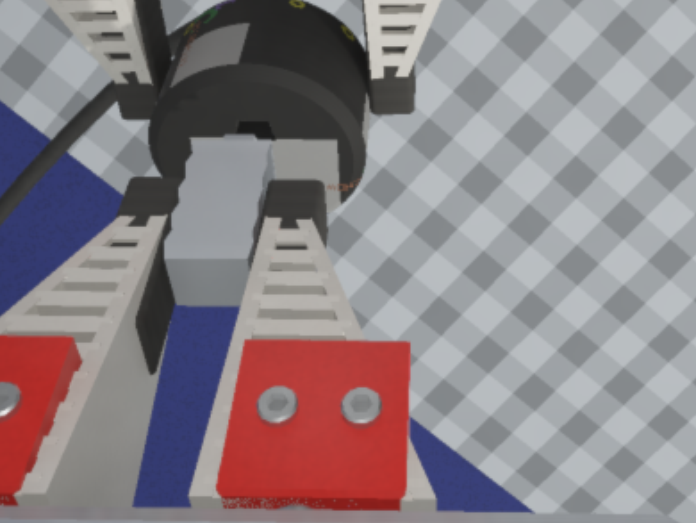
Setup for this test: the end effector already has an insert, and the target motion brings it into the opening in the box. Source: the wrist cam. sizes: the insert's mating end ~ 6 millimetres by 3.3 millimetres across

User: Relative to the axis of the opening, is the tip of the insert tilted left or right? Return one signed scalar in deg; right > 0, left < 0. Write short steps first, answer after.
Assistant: Tip at [241, 142]
20 mm back along its center line: [218, 247]
If it were straight, that would be at [216, 241]
The difference has a component of 3.8 px right
At about 7.73 px/mm, that's 3.8 / 7.73 = 0.5 mm
Its back end leans asin(0.5 / 20) = 1° that way, so its tip points left
Answer: -1
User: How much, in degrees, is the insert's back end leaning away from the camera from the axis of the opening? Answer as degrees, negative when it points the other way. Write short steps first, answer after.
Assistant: If it were straight, the insert would be seen about 42° from end-on
It's seen about 45° from end-on
Its back end leans 45 - 42 = 3° away from the camera, so its tip points towards the camera
Answer: 3
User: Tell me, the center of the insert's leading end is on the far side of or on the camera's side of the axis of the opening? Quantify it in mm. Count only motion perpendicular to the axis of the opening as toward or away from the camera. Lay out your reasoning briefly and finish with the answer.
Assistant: Tip at [241, 142], opening at [253, 130]
Gap along the axis ≈ 8.5 mm
Pushed straight in, it lands at [250, 107]
Its miss has a component of 22.2 px towards the camera
Scale that way ≈ 4.85 px/mm
Offset = 22.2 / 4.85 = 4.6 mm
Answer: Camera's side, 4.6 mm
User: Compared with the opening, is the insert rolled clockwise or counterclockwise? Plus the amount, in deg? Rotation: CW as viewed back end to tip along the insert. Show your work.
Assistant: Across its tip, its midline runs from [221, 142] to [261, 142]
Matched to the opening, that would run from [221, 142] to [261, 142]
So it's rolled about 0°
Answer: 0 deg
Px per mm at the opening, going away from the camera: 4.8
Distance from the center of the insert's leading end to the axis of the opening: 4.8 mm
